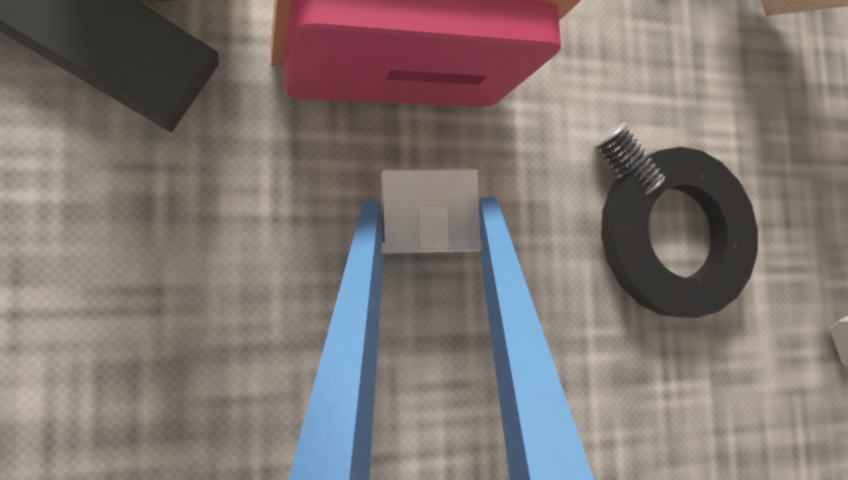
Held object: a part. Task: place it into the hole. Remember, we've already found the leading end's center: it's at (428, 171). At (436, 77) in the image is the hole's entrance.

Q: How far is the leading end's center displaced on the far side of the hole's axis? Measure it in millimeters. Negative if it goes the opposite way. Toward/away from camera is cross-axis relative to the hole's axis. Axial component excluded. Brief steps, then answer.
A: Leading end at (428, 171), hole at (436, 77)
Gap along the axis ≈ 17.8 mm
Pushed straight in, it lands at (424, 92)
Its miss has a component of 13.7 px away from the camera
Scale that way ≈ 1.65 px/mm
Offset = 13.7 / 1.65 = 8.3 mm
Final answer: +8.3

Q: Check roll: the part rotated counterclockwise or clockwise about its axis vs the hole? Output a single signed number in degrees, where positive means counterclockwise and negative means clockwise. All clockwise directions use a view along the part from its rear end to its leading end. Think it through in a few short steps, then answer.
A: Across its leading end, its midline runs from (381, 171) to (474, 171)
Matched to the hole, that would run from (382, 170) to (472, 172)
So it's rolled about 8° counterclockwise
Final answer: +8

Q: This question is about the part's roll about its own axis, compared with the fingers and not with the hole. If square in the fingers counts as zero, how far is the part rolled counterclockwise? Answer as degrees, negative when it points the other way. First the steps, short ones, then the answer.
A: Across its leading end, its midline runs from (381, 171) to (474, 171)
Square in the fingers, that would run from (381, 172) to (475, 169)
So it's rolled about 9° clockwise
Final answer: -9

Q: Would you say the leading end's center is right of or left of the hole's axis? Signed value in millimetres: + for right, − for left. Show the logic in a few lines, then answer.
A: Leading end at (428, 171), hole at (436, 77)
Gap along the axis ≈ 17.8 mm
Pushed straight in, it lands at (424, 92)
Its miss has a component of 12.6 px left
Scale that way ≈ 4.68 px/mm
Offset = 12.6 / 4.68 = 2.7 mm
Final answer: -2.7

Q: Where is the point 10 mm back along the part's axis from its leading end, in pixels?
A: (430, 216)

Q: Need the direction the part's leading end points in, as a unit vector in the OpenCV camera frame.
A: [-0.03, -1.00, 0.07]

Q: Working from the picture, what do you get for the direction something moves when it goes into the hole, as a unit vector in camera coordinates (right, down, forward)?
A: [-0.05, -0.99, 0.09]

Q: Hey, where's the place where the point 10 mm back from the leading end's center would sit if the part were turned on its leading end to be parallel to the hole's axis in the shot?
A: (431, 216)

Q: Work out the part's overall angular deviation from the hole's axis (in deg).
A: 2 degrees
